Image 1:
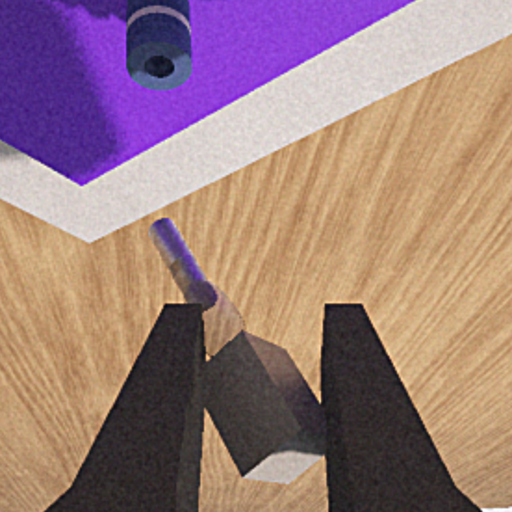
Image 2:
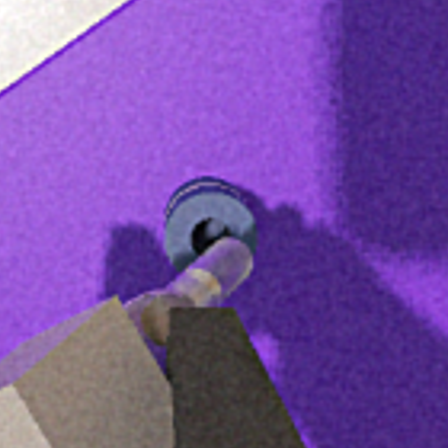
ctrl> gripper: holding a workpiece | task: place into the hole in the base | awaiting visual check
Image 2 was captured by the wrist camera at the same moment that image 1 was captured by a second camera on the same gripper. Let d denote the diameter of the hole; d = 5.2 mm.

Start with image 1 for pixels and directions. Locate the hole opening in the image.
(159, 67)

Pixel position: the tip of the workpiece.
(161, 228)

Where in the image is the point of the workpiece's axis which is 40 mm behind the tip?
(279, 431)

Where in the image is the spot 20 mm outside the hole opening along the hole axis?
(161, 161)

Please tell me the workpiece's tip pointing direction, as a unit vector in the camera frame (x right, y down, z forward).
[-0.46, -0.72, 0.52]

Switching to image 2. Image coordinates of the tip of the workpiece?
(231, 259)

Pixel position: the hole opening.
(210, 238)

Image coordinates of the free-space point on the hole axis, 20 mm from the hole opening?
(218, 273)

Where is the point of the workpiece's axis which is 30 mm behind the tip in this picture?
(96, 390)

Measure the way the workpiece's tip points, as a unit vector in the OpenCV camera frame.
[0.46, -0.38, 0.80]

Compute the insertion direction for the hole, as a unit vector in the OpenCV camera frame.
[0.08, -0.25, 0.97]

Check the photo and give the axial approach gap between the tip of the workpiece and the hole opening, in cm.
3.0 cm

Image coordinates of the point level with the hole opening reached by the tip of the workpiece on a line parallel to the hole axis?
(217, 208)

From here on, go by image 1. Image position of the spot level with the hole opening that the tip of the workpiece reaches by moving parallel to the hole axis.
(158, 82)

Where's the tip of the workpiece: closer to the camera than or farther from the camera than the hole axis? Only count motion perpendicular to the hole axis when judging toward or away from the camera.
farther

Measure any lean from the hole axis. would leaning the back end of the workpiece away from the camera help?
yes

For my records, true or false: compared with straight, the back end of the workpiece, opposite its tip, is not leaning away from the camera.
True
